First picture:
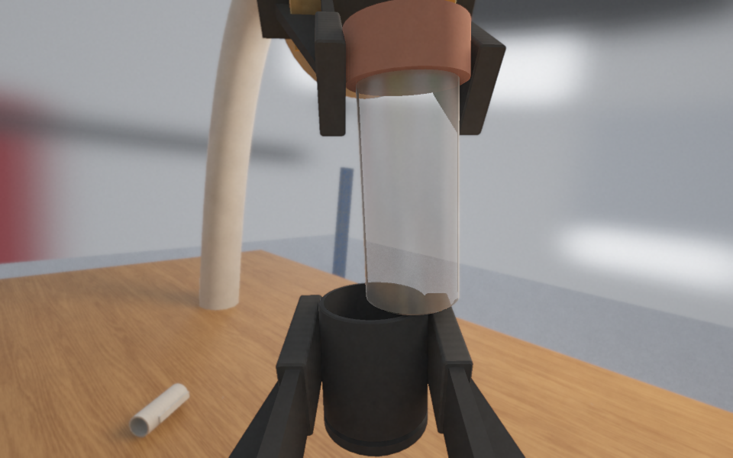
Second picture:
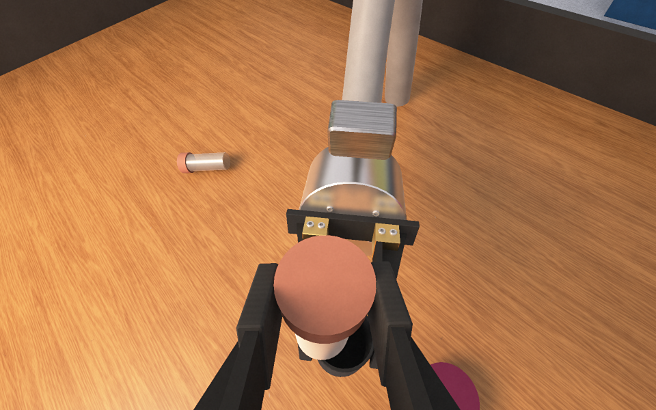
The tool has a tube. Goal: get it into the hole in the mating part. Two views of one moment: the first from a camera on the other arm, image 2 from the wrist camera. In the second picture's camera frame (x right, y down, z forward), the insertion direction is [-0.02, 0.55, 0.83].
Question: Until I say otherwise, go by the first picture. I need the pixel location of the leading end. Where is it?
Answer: [412, 296]

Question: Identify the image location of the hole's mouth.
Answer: [373, 298]

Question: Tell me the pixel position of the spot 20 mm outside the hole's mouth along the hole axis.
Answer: [371, 233]

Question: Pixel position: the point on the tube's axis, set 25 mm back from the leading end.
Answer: [409, 214]

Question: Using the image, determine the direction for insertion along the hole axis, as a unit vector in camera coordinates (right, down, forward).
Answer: [0.02, 0.99, 0.14]

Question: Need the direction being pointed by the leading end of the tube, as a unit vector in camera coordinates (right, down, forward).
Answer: [0.04, 0.98, 0.17]

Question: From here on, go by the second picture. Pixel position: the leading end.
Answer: [322, 330]

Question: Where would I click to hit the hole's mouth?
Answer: [344, 336]

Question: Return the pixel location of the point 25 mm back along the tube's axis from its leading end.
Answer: [322, 318]

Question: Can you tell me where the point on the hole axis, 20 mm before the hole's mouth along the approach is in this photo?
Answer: [346, 328]

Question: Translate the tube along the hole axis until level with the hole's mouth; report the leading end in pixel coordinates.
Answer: [322, 331]

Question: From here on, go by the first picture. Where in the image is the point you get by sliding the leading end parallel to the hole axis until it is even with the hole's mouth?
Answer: [412, 299]

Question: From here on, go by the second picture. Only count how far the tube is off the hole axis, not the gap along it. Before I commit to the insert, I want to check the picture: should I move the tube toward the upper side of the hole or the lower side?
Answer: Move it toward the lower side in the picture.

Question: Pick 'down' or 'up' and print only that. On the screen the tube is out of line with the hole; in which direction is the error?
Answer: up

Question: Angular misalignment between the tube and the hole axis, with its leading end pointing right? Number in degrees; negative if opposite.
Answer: -1

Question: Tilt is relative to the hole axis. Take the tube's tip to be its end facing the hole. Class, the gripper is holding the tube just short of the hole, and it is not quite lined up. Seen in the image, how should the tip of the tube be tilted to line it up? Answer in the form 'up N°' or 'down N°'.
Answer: up 2°
